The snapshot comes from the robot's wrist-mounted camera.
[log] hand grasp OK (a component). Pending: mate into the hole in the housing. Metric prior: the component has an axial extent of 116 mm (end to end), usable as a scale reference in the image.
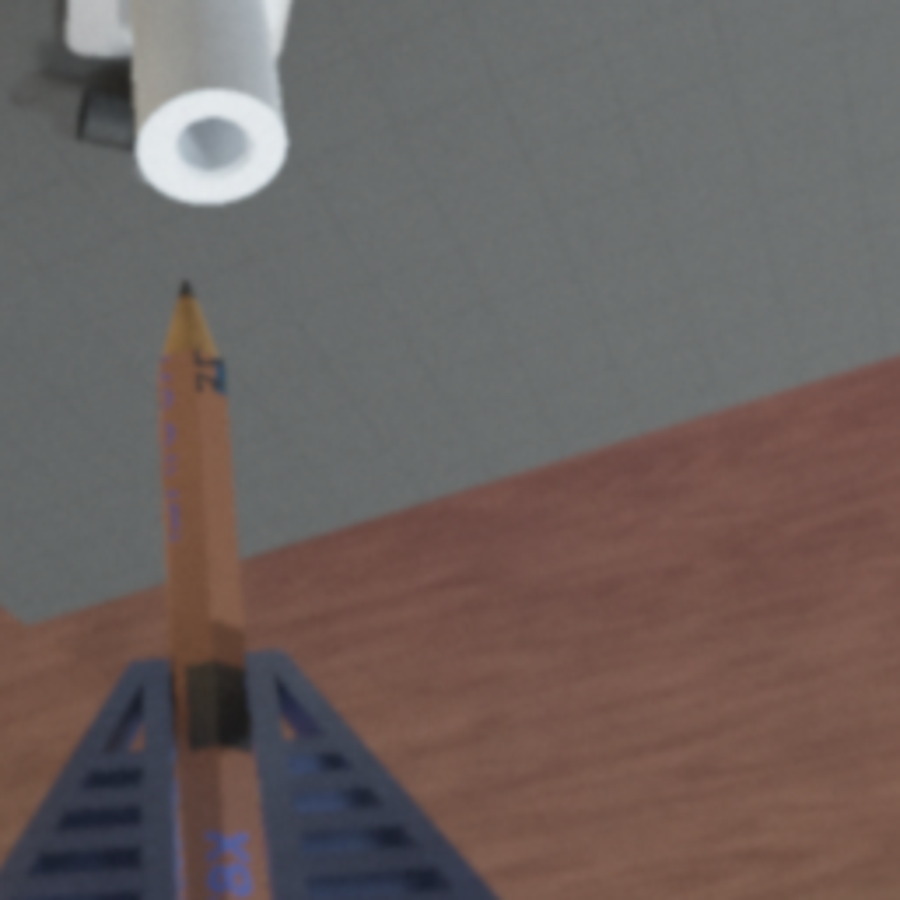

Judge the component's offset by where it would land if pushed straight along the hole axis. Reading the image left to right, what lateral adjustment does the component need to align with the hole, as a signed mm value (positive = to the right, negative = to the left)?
+5.5 mm
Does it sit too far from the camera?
No.
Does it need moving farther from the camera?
Yes.
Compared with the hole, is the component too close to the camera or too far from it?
Too close
